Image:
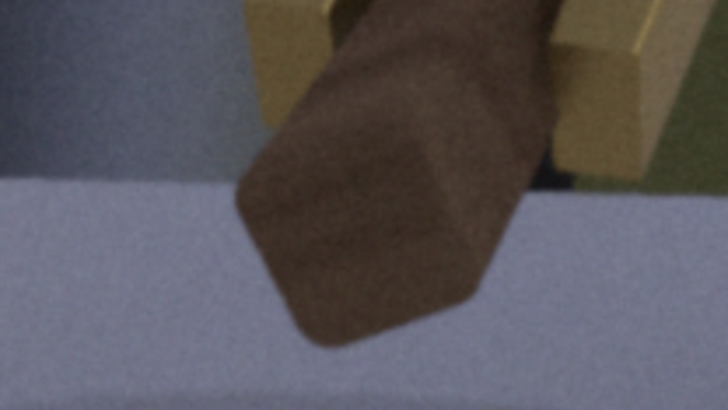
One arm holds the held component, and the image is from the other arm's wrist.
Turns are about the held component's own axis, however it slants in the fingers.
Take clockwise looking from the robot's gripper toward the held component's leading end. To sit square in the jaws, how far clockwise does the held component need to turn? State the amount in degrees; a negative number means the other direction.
-29

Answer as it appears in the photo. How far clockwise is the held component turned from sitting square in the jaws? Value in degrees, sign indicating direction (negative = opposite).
-29
